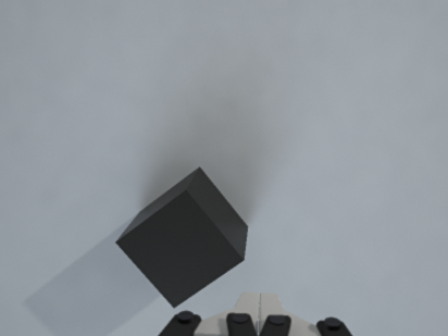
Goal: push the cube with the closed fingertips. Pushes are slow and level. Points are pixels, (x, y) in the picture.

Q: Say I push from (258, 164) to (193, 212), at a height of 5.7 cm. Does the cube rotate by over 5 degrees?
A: Yes.
